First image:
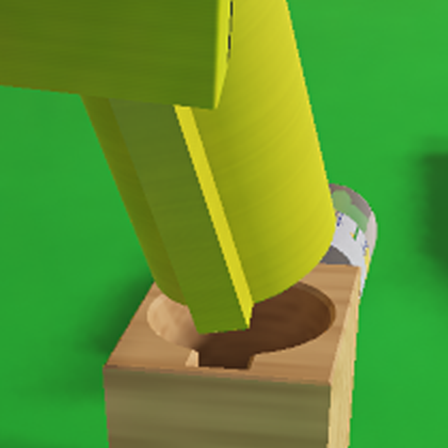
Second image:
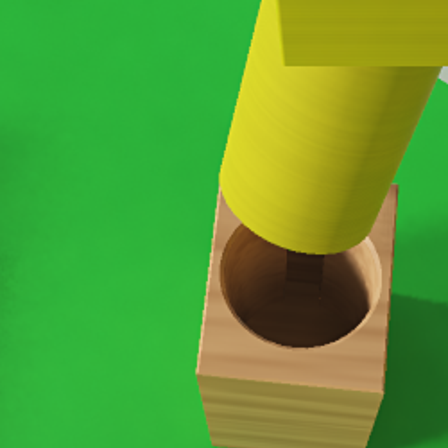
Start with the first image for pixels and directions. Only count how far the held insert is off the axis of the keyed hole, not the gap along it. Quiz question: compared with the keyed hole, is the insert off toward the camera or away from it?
Toward it

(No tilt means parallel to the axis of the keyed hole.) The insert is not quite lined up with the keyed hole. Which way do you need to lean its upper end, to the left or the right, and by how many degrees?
To the right, 15°

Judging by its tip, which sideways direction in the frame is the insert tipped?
Right

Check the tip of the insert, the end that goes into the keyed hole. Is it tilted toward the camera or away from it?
Away from it

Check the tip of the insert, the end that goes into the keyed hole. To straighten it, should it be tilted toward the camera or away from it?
Toward the camera

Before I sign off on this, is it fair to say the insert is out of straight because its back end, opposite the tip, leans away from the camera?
No
